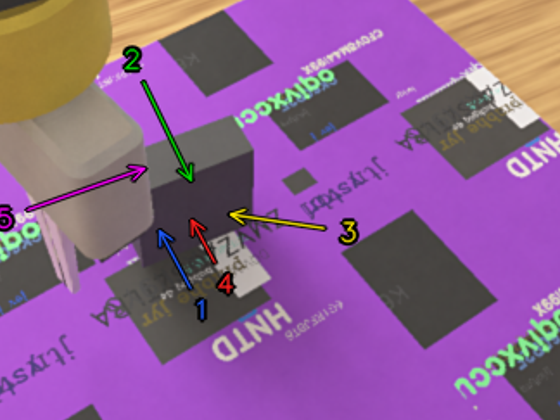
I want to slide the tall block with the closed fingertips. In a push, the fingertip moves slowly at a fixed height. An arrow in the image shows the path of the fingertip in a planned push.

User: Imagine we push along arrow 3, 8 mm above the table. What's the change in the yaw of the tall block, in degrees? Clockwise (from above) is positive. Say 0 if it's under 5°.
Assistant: -10
